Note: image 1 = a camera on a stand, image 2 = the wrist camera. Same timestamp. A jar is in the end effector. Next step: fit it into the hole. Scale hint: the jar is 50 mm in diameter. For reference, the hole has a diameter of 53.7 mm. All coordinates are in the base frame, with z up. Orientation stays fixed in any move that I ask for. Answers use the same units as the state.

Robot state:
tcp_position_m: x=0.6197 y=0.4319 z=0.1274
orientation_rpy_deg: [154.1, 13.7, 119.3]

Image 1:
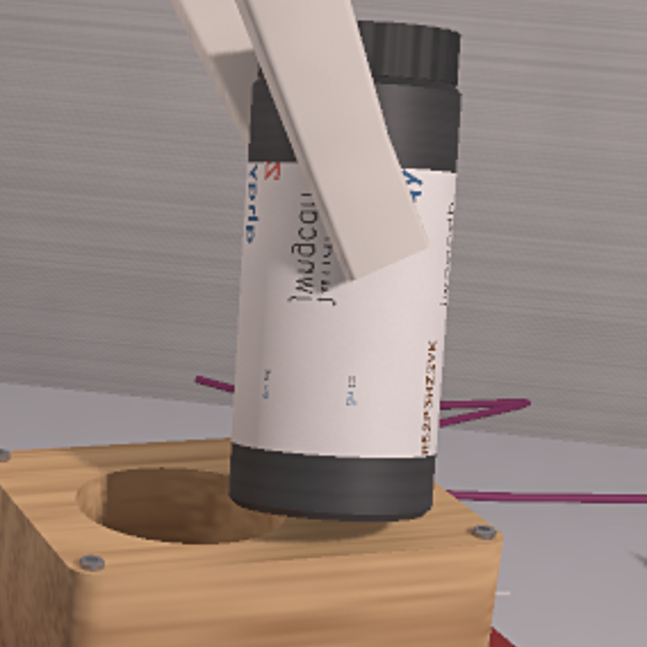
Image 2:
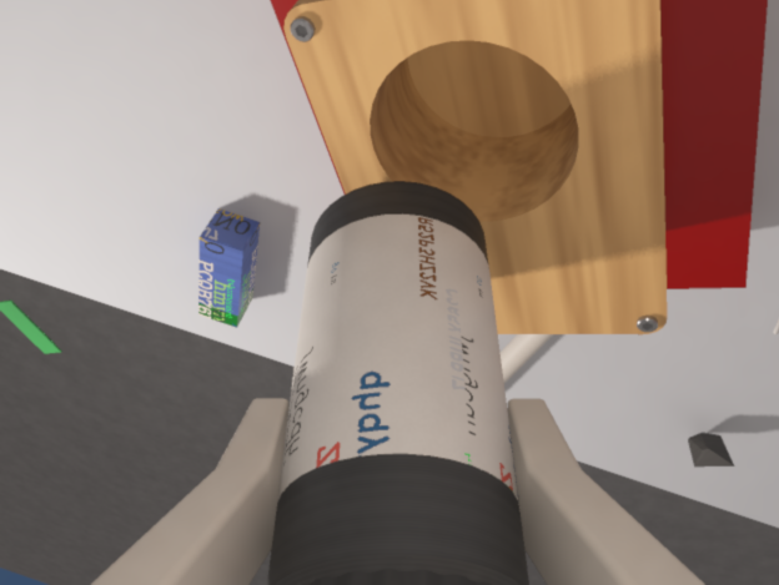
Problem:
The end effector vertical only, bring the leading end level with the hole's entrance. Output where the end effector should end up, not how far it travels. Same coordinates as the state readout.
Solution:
x=0.6197 y=0.4319 z=0.1206
